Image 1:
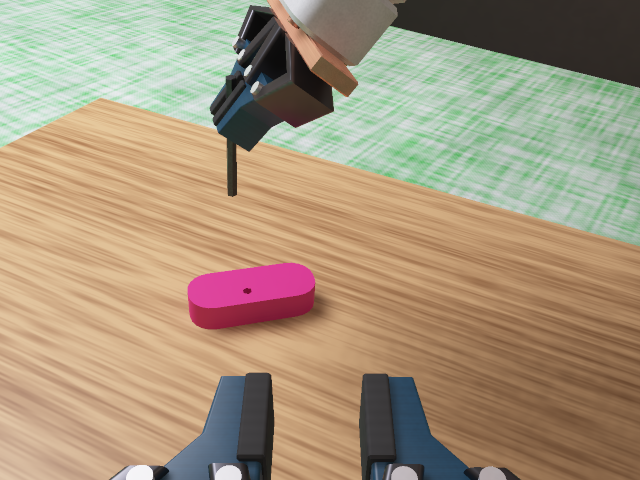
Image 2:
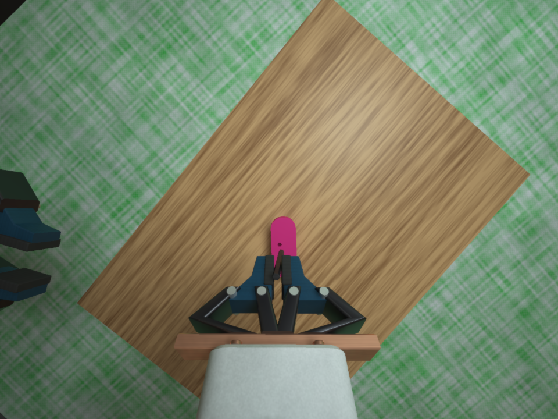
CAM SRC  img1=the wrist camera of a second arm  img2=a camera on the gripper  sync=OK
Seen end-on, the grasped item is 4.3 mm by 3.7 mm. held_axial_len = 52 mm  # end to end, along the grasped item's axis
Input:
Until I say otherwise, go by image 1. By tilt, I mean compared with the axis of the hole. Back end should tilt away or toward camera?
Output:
away

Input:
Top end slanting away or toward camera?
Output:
toward

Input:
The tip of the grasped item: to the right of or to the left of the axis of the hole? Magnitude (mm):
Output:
left, 5.8 mm

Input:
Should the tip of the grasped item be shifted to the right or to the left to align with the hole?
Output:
right

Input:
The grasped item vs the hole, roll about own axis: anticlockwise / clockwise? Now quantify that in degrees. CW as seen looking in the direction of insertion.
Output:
Can't tell exactly from this view: probably between 21 deg clockwise and 18 deg anticlockwise. I'd look again from closer, or from another side.

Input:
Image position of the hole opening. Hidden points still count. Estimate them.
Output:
(247, 290)

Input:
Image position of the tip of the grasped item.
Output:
(232, 194)

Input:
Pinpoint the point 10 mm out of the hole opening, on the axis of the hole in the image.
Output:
(247, 274)

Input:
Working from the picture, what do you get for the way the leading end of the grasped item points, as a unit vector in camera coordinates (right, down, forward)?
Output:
[-0.08, 0.77, 0.63]

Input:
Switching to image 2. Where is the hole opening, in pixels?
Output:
(279, 244)

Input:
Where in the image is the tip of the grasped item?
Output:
(281, 251)

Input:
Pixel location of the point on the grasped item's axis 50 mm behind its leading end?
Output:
(276, 275)

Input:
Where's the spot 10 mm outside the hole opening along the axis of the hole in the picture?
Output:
(279, 246)

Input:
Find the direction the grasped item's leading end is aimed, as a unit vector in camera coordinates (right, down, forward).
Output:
[0.07, -0.06, 1.00]

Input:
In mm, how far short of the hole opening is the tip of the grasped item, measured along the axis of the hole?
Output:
52.5 mm

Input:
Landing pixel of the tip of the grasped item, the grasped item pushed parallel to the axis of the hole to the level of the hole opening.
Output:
(280, 238)

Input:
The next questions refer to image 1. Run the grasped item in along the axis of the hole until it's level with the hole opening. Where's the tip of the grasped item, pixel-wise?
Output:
(234, 291)

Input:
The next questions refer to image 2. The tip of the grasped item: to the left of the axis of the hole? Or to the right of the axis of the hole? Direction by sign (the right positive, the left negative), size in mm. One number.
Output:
1.0

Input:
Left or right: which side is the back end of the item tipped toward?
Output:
Left
